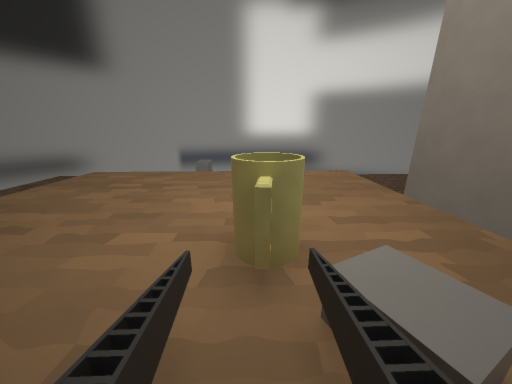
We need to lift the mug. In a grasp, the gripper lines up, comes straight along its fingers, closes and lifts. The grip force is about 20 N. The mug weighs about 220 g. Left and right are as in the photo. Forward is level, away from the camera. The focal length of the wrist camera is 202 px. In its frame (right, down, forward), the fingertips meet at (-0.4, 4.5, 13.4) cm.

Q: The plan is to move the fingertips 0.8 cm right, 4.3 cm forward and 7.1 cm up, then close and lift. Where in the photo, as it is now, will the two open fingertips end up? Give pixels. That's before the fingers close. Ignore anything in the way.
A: (210, 145) and (312, 144)

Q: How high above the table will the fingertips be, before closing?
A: 11.6 cm

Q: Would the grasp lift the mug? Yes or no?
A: No

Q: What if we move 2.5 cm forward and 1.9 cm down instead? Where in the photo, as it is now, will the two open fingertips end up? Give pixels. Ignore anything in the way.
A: (202, 261) and (299, 259)

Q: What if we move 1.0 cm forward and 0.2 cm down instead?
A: (195, 254) and (305, 251)

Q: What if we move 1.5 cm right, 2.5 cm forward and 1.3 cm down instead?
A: (220, 254) and (318, 252)

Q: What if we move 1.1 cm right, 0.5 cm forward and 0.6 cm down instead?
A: (210, 264) and (322, 261)

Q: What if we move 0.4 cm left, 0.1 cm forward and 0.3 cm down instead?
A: (185, 263) and (302, 261)

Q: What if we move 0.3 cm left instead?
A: (187, 260) and (304, 258)

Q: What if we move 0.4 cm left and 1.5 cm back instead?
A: (176, 276) and (309, 273)

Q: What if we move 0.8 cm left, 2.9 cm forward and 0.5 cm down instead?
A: (192, 243) and (289, 242)
